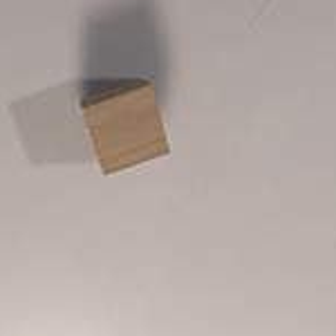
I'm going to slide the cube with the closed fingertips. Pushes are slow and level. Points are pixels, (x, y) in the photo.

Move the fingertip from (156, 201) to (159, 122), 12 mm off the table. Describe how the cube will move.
It slides, and turns counterclockwise by about 30° (seen from above).
